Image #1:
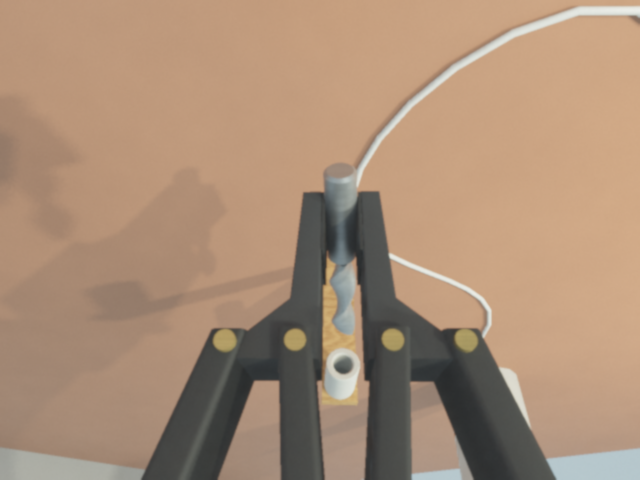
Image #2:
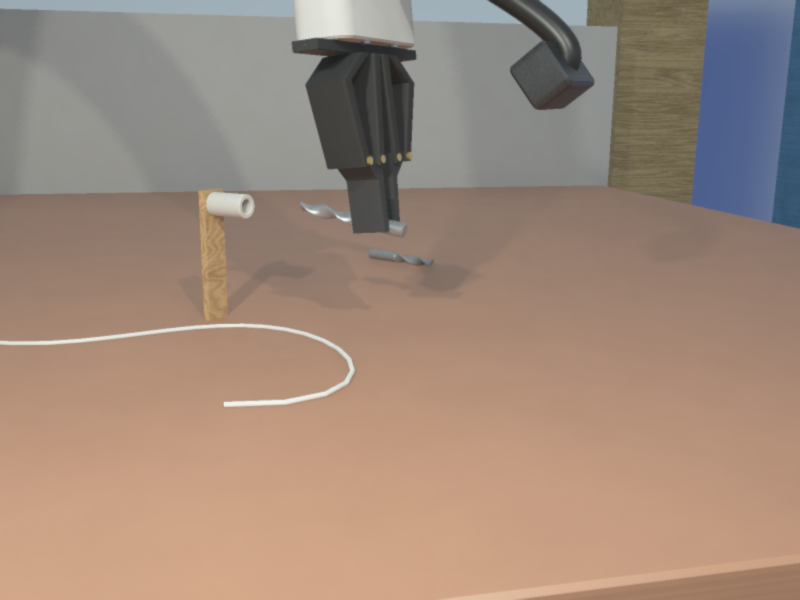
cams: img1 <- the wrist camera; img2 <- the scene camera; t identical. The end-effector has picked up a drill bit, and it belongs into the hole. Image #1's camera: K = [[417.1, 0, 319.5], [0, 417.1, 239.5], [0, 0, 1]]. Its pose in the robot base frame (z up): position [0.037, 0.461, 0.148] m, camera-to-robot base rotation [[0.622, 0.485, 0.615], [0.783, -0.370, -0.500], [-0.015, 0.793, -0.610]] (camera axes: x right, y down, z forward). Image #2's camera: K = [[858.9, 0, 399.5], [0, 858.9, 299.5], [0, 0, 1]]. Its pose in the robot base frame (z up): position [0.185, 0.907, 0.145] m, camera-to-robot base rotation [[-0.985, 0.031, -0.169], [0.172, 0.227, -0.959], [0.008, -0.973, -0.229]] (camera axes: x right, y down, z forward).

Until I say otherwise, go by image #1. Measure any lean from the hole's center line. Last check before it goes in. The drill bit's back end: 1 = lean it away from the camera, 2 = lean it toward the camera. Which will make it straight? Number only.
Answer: 2
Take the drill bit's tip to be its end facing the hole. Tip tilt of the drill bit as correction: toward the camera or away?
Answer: As correction, the tip should be tilted 7° away from the camera.
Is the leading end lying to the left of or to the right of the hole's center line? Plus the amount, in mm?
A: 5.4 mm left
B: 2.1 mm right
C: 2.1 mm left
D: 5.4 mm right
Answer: C
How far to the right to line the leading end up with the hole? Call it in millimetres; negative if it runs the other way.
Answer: +2.1
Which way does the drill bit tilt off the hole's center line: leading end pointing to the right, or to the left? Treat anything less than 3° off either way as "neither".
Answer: Right
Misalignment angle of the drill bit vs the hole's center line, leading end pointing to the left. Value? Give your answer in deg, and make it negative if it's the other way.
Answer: -5
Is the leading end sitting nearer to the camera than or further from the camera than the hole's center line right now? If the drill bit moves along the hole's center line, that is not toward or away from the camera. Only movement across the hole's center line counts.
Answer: Nearer
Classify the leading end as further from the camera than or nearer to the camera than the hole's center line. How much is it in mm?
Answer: 3.0 mm nearer
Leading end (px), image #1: (343, 328)
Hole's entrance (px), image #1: (343, 363)
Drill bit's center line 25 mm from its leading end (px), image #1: (342, 284)
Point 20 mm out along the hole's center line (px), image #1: (346, 345)
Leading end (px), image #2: (302, 206)
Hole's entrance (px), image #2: (247, 206)
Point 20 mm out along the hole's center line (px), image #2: (272, 208)
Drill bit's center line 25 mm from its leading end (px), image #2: (338, 214)
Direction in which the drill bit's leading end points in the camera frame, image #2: [-0.89, -0.24, 0.38]
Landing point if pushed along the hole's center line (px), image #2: (249, 202)
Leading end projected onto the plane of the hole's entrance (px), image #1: (337, 369)
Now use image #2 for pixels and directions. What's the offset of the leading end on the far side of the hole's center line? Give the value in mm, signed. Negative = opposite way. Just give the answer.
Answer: +2.2
